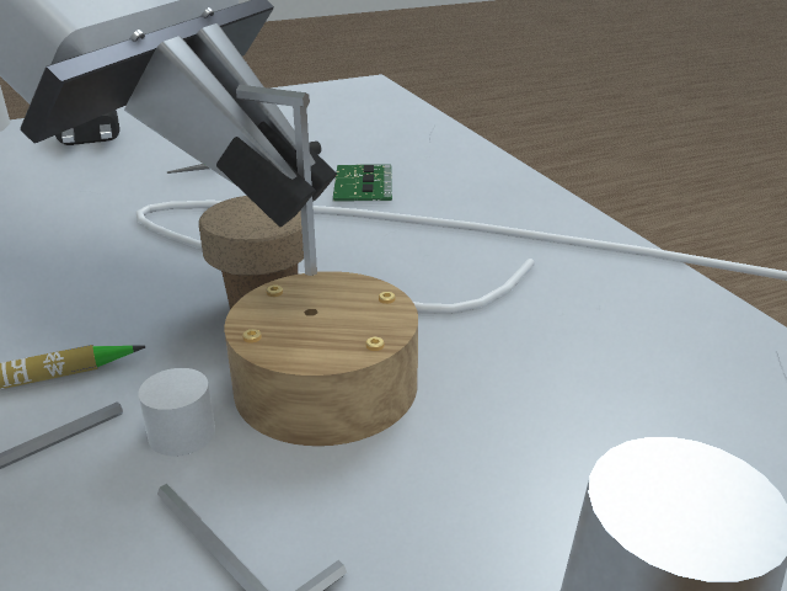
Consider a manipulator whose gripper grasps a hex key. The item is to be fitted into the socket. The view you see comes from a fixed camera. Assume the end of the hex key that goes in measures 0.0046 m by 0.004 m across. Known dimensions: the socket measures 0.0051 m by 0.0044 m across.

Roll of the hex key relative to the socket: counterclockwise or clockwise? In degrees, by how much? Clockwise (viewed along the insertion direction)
Can't tell exactly from this view: somewhere between 43.0° clockwise and 3.0° clockwise. I'd look again from closer, or from another side.
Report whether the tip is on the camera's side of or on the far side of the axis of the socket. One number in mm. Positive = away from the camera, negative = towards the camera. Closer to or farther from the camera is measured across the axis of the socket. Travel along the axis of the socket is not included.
-1.2
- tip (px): (311, 273)
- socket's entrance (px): (311, 312)
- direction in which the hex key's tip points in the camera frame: [0.01, 0.86, 0.51]
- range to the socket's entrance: 26.8 cm
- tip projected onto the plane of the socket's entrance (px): (314, 313)
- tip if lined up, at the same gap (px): (308, 271)
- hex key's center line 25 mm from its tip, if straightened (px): (306, 203)
